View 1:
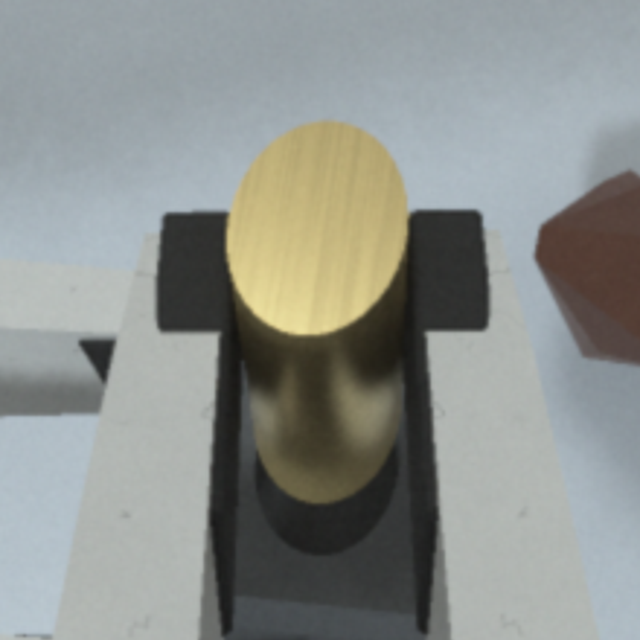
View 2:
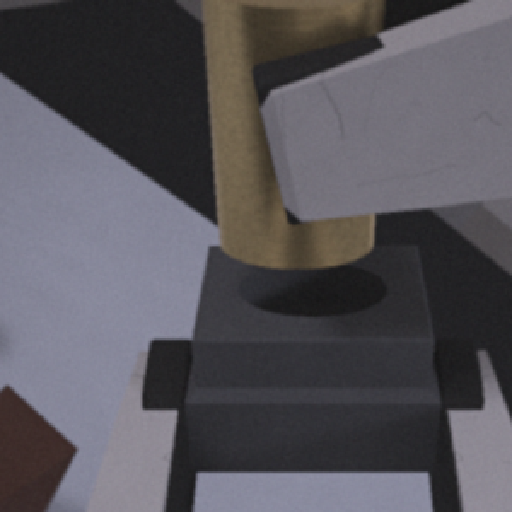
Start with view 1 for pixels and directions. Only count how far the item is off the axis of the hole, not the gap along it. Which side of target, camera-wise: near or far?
Far.
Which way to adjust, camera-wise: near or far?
Near.
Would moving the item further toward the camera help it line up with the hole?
Yes
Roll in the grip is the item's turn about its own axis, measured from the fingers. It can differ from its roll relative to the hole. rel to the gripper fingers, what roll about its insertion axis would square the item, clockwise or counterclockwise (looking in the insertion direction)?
counterclockwise
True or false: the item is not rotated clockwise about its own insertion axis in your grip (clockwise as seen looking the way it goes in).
False
